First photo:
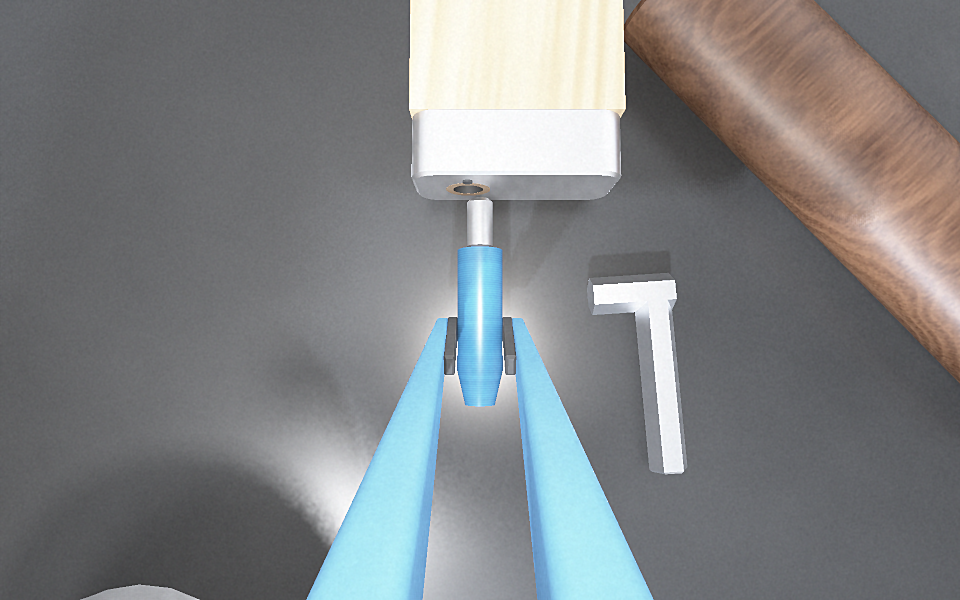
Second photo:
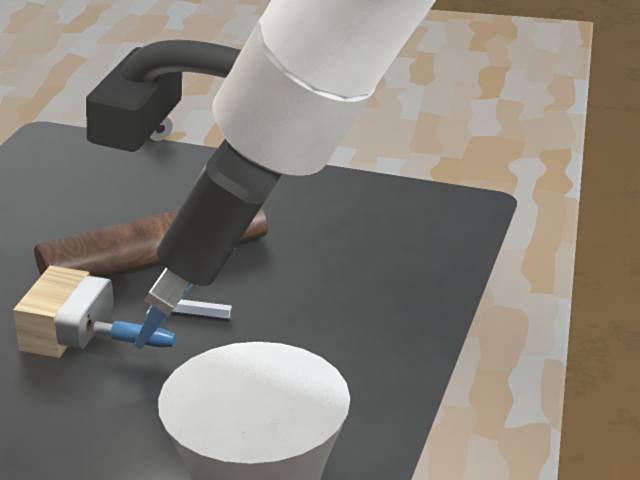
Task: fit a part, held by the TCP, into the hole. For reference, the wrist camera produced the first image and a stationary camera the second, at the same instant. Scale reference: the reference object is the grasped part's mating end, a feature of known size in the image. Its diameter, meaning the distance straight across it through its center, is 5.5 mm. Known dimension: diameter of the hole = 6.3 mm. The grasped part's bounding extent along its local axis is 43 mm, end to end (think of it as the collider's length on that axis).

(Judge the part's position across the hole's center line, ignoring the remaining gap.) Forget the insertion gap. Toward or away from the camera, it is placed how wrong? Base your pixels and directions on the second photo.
Too far away from the camera
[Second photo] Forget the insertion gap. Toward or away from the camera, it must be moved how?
Toward the camera
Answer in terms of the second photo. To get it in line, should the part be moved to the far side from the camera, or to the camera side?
To the camera side, 3 mm.
